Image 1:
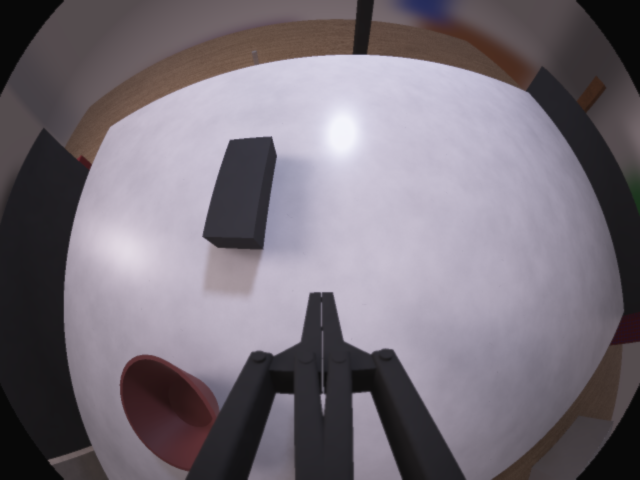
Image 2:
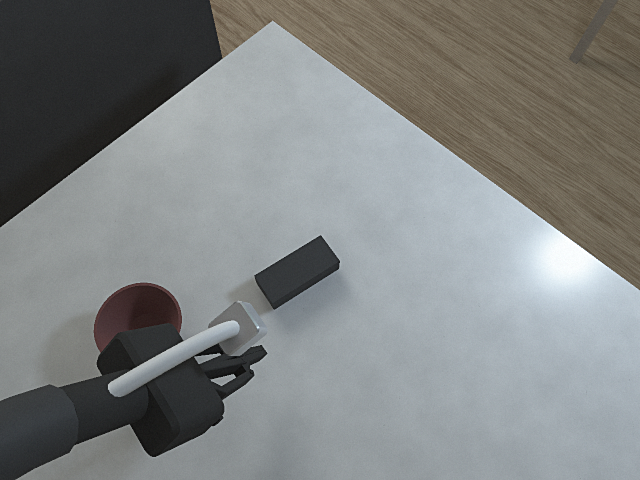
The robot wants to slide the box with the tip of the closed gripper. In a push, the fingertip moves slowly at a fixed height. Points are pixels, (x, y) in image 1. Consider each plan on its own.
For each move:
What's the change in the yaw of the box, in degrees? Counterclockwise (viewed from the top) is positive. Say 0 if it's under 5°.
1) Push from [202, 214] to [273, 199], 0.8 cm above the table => 57
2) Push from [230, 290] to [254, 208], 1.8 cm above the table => 12
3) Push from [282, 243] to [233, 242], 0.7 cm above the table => -26
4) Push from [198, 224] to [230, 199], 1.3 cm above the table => 18
